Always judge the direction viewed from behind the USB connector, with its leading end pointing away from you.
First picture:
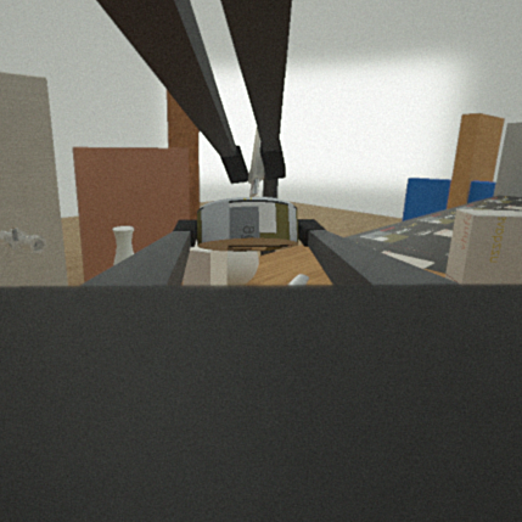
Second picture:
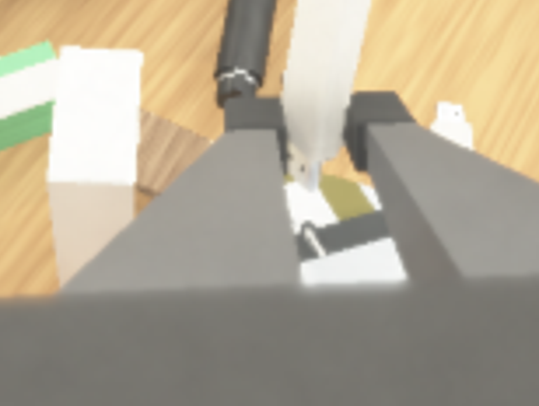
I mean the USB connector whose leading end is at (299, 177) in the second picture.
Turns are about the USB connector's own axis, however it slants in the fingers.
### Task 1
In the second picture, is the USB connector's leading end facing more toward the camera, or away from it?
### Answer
Away
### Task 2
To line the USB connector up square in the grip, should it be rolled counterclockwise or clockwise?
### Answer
Clockwise
